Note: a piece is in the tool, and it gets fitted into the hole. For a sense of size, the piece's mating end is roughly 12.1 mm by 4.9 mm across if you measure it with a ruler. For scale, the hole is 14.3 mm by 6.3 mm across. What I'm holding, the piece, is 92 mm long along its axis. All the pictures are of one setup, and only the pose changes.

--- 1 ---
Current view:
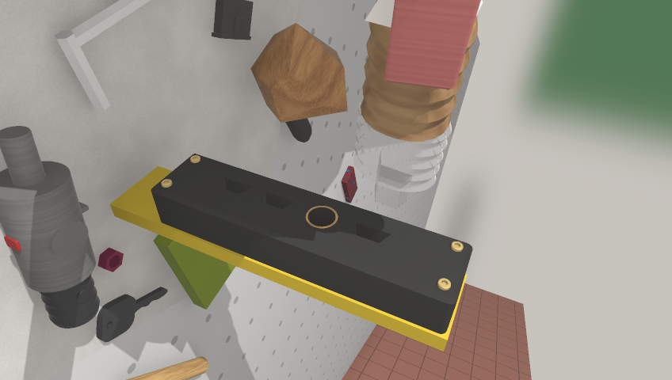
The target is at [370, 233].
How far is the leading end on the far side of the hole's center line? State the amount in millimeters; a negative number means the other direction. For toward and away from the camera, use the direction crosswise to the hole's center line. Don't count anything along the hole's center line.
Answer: 3.6
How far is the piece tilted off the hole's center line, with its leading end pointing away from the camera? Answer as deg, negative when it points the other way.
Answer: 11.1
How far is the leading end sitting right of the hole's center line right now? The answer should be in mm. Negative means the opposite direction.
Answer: 4.6
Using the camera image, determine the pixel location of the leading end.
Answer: [387, 200]
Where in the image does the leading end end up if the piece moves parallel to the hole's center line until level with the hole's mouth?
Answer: [383, 228]

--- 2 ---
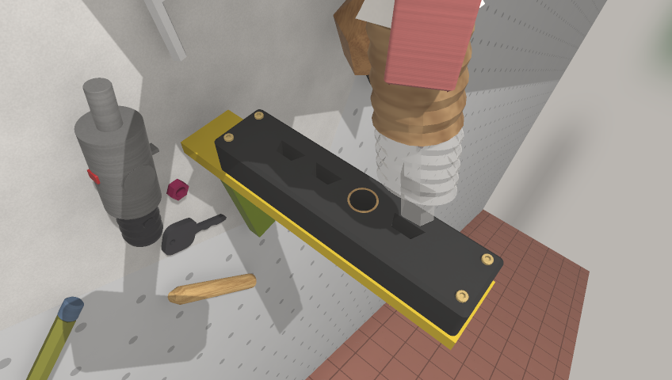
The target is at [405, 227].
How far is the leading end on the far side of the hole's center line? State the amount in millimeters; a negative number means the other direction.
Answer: -5.8
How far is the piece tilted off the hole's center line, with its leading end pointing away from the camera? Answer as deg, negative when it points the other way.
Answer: -3.5
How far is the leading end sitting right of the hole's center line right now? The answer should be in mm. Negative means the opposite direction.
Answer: 2.2
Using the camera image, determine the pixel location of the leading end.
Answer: [414, 216]
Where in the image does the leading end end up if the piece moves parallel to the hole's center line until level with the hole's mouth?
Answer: [407, 241]

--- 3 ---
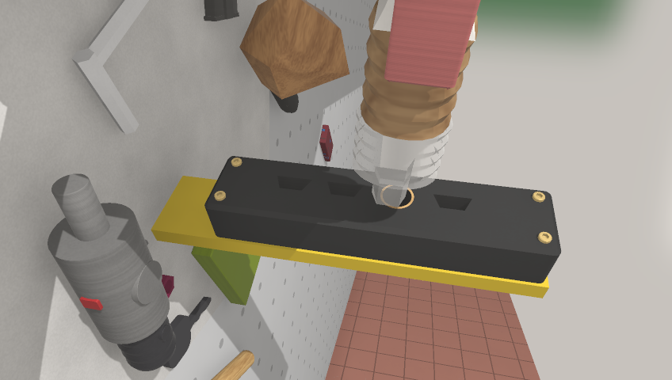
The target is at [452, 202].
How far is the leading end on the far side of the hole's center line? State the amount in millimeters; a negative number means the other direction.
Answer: -8.4
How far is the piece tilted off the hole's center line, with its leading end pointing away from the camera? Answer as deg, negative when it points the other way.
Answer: 3.7
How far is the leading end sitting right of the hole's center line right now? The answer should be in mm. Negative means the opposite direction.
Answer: -22.8
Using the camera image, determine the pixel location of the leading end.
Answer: [387, 200]
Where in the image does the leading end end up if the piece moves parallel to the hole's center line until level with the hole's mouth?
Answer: [386, 209]

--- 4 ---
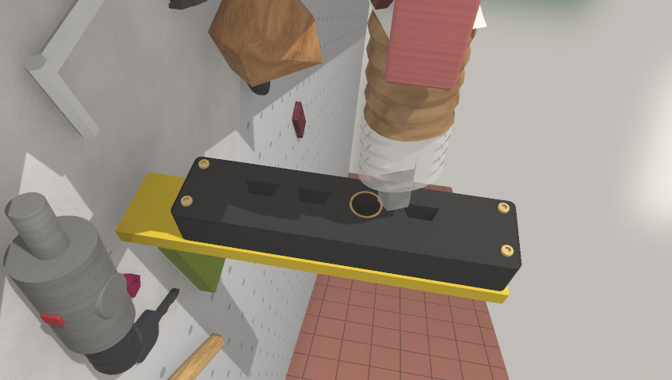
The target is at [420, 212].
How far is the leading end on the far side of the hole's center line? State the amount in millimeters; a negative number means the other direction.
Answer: -5.1
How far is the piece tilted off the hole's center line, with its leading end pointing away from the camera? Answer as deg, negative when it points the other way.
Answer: -0.6
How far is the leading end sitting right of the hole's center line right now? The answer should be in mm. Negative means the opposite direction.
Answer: -9.3
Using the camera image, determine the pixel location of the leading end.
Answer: [395, 203]
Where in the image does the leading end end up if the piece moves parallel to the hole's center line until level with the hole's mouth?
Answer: [392, 216]

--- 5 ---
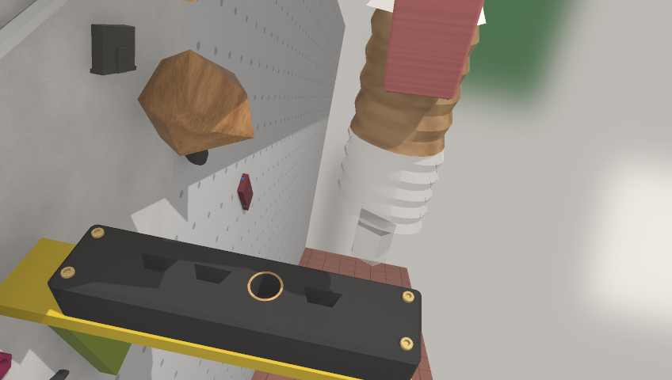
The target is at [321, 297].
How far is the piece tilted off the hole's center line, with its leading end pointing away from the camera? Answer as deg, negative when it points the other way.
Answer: -11.1
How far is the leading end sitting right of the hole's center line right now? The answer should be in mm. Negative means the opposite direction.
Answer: 11.2
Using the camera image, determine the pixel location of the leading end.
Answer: [365, 256]
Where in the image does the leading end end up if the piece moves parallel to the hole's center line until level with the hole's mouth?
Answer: [352, 303]
